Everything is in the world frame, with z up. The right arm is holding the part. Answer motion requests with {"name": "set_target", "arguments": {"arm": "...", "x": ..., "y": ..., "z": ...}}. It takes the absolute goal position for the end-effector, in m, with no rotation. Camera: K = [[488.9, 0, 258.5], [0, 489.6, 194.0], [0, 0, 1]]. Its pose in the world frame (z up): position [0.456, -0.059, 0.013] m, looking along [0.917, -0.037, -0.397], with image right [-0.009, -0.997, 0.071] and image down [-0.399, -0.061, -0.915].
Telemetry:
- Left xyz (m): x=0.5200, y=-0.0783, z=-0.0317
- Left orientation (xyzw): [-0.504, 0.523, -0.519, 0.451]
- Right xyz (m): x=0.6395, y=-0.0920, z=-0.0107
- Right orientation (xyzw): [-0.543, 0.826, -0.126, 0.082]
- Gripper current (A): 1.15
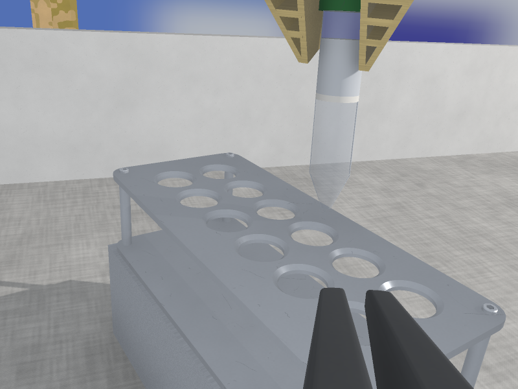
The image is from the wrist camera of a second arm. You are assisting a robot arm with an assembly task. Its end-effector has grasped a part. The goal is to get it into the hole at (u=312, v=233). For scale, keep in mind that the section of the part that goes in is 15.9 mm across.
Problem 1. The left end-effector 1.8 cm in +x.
{"name": "set_target", "arguments": {"arm": "left", "x": 0.5380, "y": -0.0783, "z": -0.0317}}

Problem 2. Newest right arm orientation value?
[-0.543, 0.826, -0.126, 0.082]

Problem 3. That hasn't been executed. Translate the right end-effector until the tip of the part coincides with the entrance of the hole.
{"name": "set_target", "arguments": {"arm": "right", "x": 0.6279, "y": -0.0859, "z": -0.0167}}
